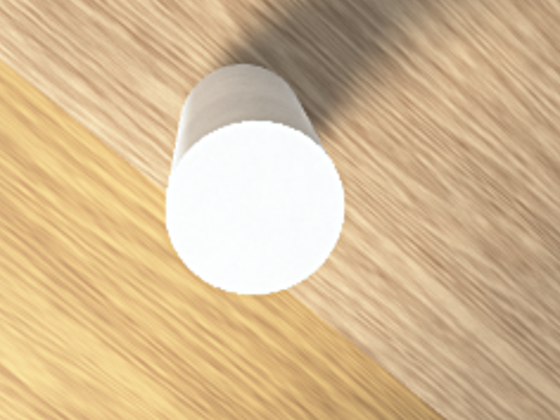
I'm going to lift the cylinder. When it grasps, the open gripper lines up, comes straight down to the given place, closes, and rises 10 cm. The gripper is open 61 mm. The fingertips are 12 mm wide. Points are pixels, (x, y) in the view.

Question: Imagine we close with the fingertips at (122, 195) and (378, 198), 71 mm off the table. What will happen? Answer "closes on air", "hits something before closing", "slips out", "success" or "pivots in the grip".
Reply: success
